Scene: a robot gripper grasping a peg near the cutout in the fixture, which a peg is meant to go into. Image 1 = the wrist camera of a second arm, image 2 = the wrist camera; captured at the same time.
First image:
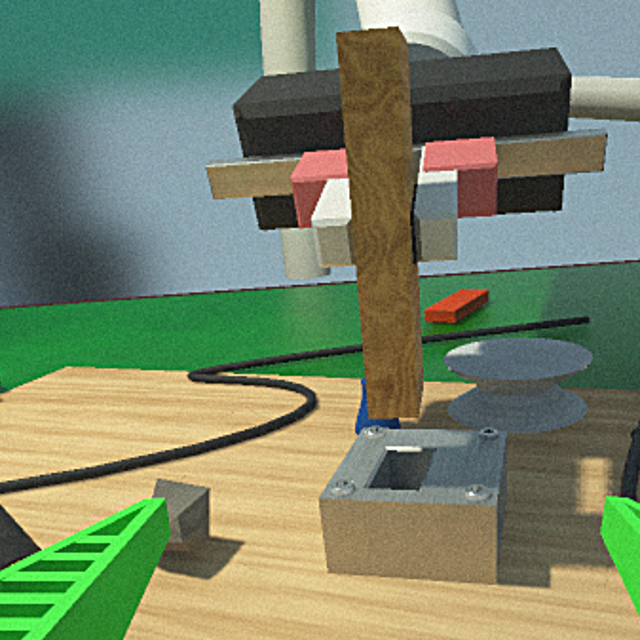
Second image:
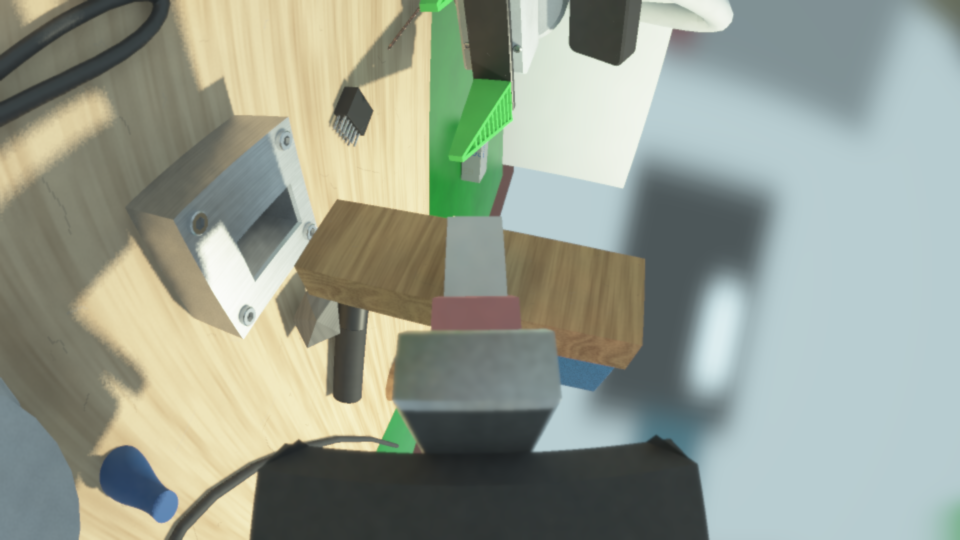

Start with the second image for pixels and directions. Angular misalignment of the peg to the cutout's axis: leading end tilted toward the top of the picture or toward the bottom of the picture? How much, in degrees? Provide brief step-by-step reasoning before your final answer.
Leading end at [322, 245]
50 mm back along its center line: [488, 282]
If it were straight, that would be at [488, 282]
The difference has a component of 0.8 px toward the top of the picture
At about 3.84 px/mm, that's 0.8 / 3.84 = 0.2 mm
Its rear end leans asin(0.2 / 50) = 0° that way
Answer: 0 degrees
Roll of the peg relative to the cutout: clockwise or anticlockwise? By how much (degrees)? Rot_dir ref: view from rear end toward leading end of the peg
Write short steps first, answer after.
Across its leading end, its midline runs from [301, 280] to [342, 214]
Matched to the cutout, that would run from [300, 277] to [343, 218]
So it's rolled about 6° anticlockwise
Answer: anticlockwise, 6 degrees
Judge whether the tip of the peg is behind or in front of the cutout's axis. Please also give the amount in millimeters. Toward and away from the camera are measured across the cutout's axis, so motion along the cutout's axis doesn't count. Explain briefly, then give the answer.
The second image: leading end at [322, 245], cutout at [272, 231]
The first image: leading end at [397, 401], cutout at [402, 466]
Let g be the gap along the axis, d the offset away from the second image's camera, and s the offset downward in the second image
s ≈ 0.9 mm
In the second image it looks 15.7 mm out along the axis: 0.79 g + 0.62 d = 15.7
In the first image it looks 18.8 mm out along the axis: 0.9 g - 0.21 d + 0.37 s = 18.8
Solving: g = 20.4 mm, d = -0.6 mm
Answer: in front, 0.6 mm
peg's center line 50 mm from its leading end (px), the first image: [385, 217]
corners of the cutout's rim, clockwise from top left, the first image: [387, 447], [433, 448], [418, 488], [367, 486]
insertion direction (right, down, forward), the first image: [0.07, 0.91, 0.41]
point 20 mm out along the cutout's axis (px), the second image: [323, 243]
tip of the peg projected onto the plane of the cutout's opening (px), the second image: [270, 234]
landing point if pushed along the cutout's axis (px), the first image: [402, 465]
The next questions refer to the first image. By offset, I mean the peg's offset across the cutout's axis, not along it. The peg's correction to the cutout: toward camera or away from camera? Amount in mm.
Toward camera, 1.0 mm.
